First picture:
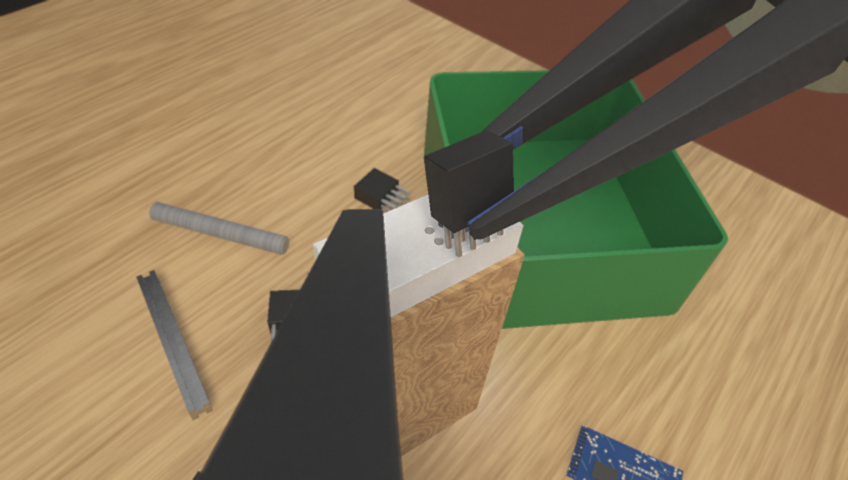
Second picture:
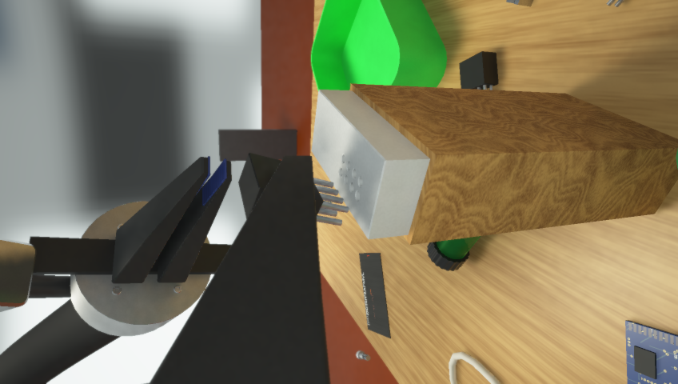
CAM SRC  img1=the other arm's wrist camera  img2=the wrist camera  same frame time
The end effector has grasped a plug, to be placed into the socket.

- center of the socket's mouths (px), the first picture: (454, 225)
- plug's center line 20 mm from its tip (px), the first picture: (470, 182)
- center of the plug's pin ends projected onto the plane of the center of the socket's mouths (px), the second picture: (345, 202)
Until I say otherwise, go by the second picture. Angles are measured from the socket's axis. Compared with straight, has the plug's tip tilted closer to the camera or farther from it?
Farther from the camera.
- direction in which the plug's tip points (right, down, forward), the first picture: [0.11, 0.80, 0.59]
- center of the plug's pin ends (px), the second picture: (336, 203)
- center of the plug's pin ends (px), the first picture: (474, 240)
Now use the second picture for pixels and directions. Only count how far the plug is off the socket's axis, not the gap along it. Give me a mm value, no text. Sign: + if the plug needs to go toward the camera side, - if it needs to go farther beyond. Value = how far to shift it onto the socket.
5.3
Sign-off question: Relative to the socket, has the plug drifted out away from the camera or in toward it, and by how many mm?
Out away from the camera, 5.3 mm
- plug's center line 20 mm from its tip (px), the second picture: (280, 191)
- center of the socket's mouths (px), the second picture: (349, 176)
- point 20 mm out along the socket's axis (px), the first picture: (461, 178)
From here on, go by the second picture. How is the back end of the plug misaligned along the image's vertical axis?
Tilted up
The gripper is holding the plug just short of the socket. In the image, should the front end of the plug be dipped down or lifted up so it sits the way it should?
up
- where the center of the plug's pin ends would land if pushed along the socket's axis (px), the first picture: (473, 246)
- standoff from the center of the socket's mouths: 3.2 mm
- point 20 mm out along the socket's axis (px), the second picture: (289, 179)
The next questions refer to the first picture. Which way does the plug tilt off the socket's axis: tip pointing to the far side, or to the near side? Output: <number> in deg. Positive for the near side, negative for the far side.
11.0
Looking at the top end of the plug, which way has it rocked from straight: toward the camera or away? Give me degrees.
Away from the camera, 11.0°
